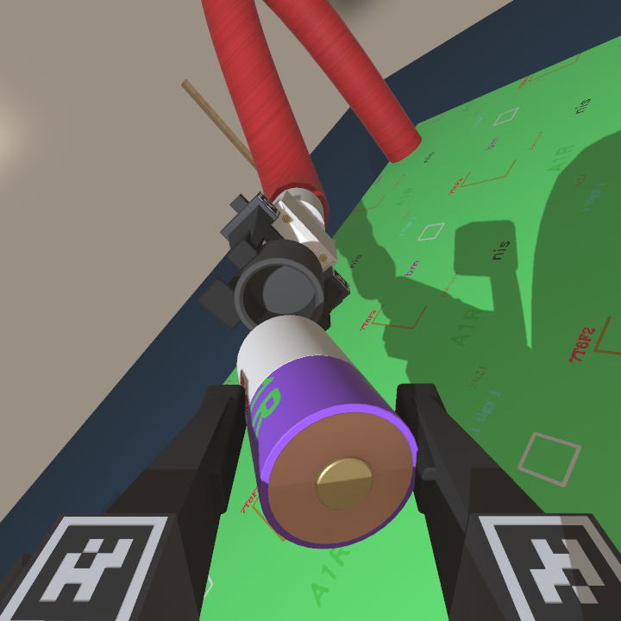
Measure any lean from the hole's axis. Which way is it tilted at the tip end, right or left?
left
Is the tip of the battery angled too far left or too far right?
Too far left
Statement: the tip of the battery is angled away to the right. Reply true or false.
false
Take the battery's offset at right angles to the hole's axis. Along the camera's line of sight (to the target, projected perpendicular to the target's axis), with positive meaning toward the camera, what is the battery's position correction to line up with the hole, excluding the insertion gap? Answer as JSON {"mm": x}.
{"mm": -4}
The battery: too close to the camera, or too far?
Too close
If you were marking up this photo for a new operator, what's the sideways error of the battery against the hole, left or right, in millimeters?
Right, 7 mm
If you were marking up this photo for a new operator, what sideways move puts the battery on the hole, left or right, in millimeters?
Left, 7 mm
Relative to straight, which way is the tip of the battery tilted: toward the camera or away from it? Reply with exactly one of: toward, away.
away
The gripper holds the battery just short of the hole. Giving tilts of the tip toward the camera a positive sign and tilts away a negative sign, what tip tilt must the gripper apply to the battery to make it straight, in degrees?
+11°
